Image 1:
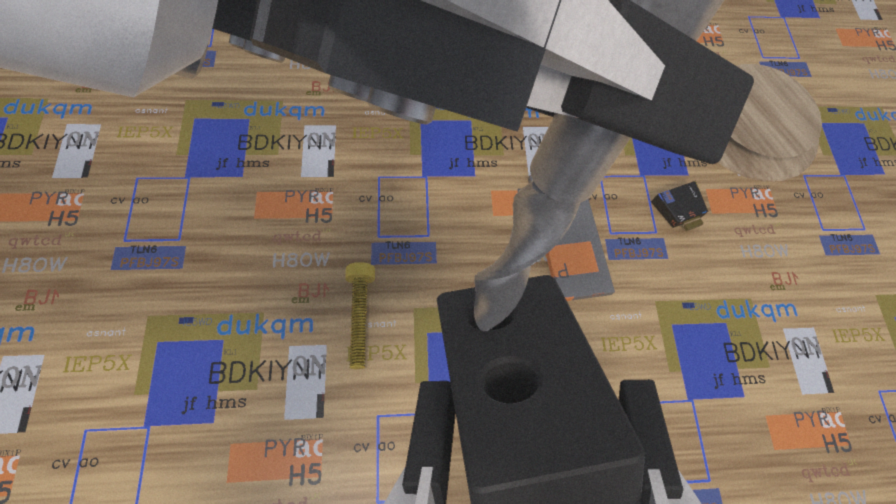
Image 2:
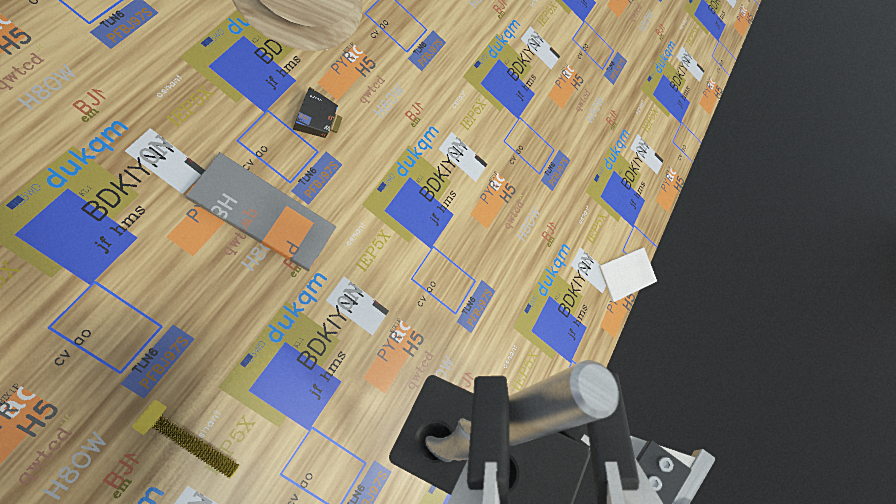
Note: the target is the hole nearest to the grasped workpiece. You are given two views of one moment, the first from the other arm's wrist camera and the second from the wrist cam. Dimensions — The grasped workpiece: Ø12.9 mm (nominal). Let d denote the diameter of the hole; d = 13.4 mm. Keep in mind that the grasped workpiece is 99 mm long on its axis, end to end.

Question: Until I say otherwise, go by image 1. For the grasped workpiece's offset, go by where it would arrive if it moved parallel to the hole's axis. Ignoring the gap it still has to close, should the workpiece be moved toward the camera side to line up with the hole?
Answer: No

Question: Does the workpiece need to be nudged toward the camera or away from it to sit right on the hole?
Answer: Away from it

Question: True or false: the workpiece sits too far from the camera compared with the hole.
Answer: False

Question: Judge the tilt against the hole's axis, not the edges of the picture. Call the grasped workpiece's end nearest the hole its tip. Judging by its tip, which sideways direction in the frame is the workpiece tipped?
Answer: Left

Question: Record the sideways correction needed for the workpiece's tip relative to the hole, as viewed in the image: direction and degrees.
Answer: Right, 18°

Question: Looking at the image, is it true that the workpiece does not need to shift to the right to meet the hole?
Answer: No

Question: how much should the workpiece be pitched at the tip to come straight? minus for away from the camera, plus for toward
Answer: +26°

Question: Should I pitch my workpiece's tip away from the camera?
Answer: No.
